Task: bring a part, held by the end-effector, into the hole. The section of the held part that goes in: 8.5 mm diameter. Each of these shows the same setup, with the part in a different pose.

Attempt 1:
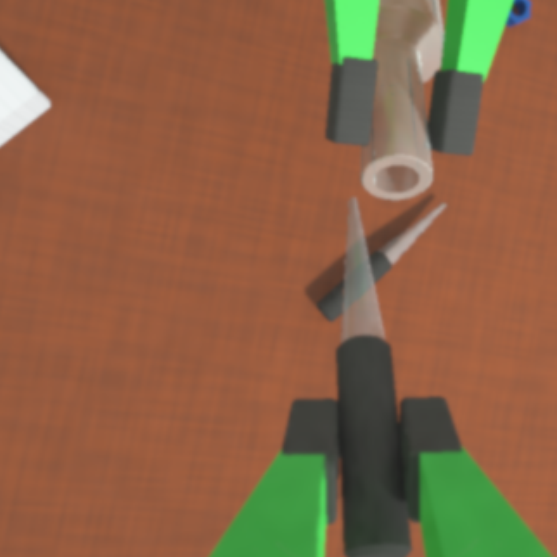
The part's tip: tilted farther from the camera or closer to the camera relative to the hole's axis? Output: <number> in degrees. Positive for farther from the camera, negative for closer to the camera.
5.8

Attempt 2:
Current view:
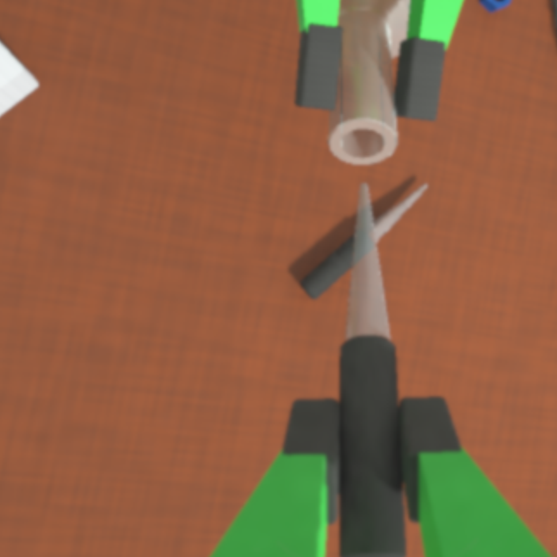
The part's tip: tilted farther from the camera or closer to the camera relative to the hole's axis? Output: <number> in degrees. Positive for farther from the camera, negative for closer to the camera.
0.0

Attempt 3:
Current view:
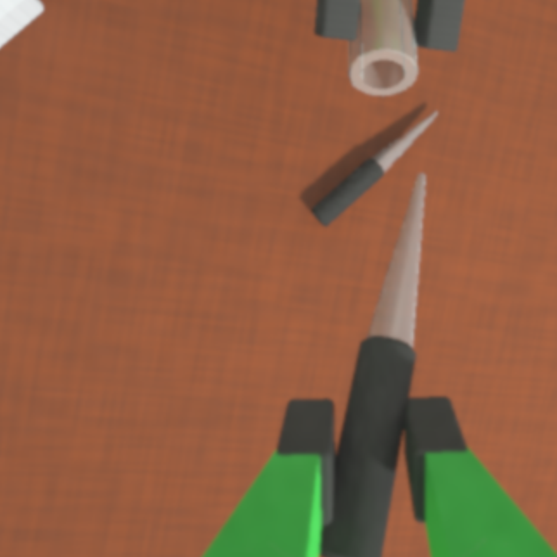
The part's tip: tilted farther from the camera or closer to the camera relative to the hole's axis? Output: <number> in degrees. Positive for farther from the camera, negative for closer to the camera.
1.9
